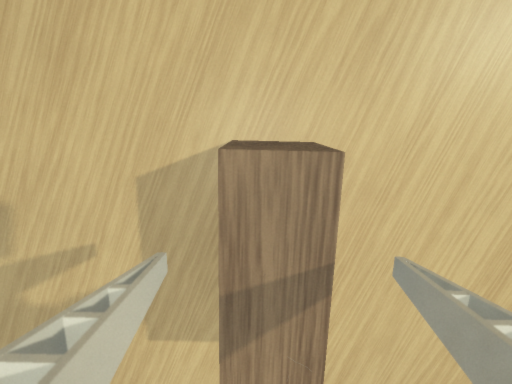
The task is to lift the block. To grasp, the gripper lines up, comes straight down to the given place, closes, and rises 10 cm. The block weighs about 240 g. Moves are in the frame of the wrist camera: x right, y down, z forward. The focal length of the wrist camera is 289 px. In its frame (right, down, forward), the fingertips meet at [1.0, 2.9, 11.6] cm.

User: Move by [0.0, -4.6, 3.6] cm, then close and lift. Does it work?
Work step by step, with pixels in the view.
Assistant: Open fingertips: [189, 158] and [361, 161]
Their height above the table: 3.0 cm
Way in: clear.
The fingers overlap it by 3.6 cm from their tips.
Width at the pads: 5.0 cm
Once gripped, the pads press on it head-on.
Weight: about 240 g
Center of mass: [272, 251], 5.1 cm horizontally from the middle of where it's gripped
The pads can hold that.
Answer: Yes.

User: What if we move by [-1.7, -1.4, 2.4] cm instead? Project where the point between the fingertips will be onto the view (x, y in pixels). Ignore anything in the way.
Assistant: [240, 222]

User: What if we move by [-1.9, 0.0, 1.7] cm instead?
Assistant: [235, 255]

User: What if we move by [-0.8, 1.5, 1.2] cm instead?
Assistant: [260, 290]

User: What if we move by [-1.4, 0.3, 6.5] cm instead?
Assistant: [249, 242]
